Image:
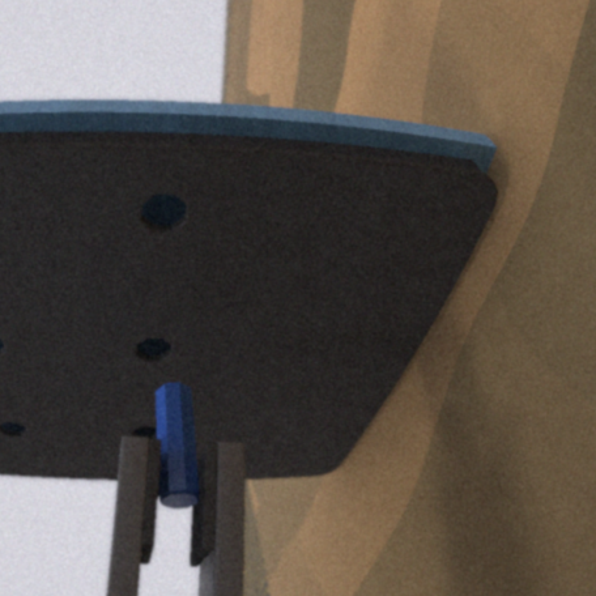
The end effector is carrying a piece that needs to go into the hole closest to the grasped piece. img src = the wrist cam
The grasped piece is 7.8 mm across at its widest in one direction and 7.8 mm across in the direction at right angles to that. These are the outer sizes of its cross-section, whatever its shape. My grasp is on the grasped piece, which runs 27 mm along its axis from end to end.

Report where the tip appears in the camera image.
(173, 391)
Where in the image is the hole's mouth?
(154, 350)
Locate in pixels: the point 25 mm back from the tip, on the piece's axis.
(179, 492)
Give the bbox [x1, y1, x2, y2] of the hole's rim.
[136, 339, 171, 361]
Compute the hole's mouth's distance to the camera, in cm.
12.7 cm
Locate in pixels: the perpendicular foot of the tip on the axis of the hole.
(155, 393)
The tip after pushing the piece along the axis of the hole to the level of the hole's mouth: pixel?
(171, 349)
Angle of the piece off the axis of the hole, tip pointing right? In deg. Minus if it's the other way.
-0.3
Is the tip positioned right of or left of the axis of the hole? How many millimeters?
Right, 4 mm
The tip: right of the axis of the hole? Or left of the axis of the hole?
Right
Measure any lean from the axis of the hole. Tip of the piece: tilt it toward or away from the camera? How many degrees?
Toward, 3.7°
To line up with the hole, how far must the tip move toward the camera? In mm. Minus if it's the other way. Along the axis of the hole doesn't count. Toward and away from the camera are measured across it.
0
